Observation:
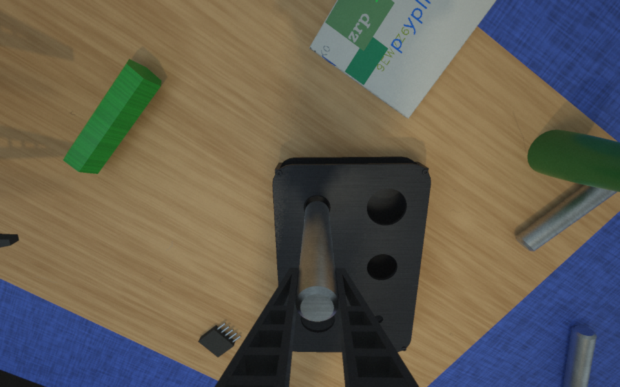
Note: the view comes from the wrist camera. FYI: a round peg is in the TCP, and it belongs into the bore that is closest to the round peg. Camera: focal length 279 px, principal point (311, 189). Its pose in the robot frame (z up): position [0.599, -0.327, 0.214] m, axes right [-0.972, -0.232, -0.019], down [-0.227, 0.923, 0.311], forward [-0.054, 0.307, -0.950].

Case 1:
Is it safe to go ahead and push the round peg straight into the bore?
Yes. It's lined up and straight, so push it straight in.

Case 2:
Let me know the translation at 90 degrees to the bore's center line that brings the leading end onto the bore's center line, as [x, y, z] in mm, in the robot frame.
[0.0, 0.0, 0.0]

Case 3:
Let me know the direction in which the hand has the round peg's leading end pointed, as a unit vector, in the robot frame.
[0.00, 0.00, -1.00]

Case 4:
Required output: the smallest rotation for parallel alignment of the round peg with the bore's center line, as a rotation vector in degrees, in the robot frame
[0, 0, 0]

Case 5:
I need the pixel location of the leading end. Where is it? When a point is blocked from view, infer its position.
(317, 211)

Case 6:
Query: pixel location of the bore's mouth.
(317, 207)

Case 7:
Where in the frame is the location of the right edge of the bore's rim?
(328, 207)

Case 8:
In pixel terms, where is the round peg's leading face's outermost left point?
(308, 211)

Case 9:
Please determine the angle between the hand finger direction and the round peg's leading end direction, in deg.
0.0°

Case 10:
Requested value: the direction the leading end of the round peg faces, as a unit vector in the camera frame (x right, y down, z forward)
[0.02, -0.31, 0.95]

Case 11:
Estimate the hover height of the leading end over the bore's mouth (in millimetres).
6.6 mm

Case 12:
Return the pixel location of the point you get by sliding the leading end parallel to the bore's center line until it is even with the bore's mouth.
(317, 207)
